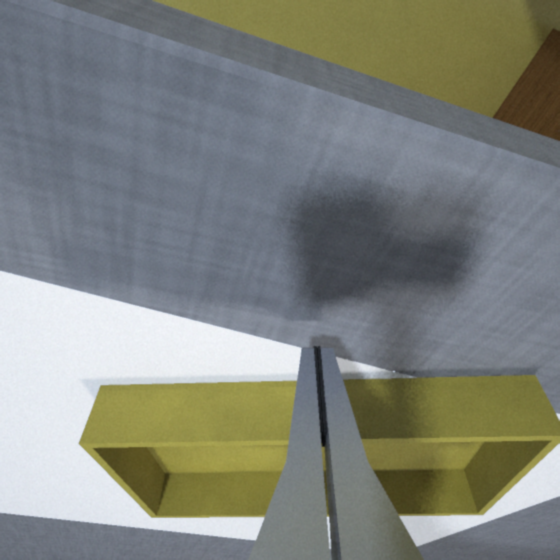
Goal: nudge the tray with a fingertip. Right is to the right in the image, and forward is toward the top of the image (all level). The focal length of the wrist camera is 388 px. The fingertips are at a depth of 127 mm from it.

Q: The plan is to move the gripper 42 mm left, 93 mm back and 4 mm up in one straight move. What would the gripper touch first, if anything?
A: The tray

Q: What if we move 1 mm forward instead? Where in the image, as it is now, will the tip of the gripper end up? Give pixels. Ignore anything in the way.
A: (316, 352)

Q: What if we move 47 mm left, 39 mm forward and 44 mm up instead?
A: (78, 433)
